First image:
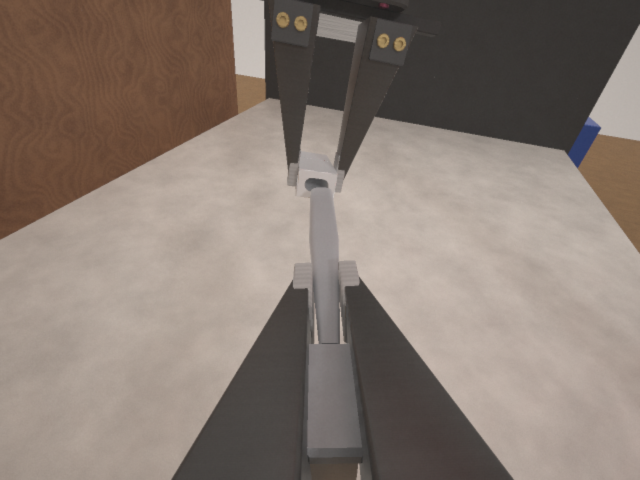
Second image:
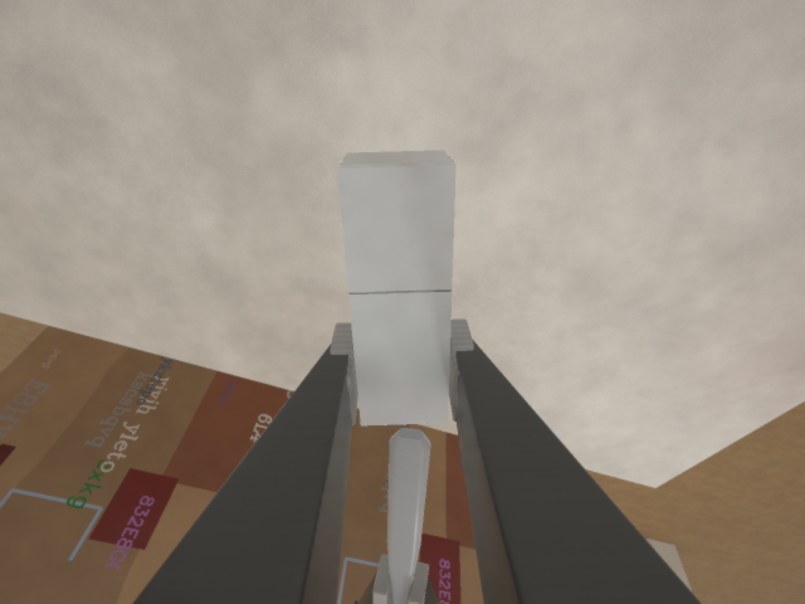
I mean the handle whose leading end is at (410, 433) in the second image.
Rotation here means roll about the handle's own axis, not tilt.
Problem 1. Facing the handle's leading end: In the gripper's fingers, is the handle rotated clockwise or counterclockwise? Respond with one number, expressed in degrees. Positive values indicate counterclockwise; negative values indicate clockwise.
+4
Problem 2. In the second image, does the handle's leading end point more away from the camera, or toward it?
toward
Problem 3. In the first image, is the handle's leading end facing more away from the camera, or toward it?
away
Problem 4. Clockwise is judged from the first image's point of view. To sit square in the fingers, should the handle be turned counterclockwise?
yes
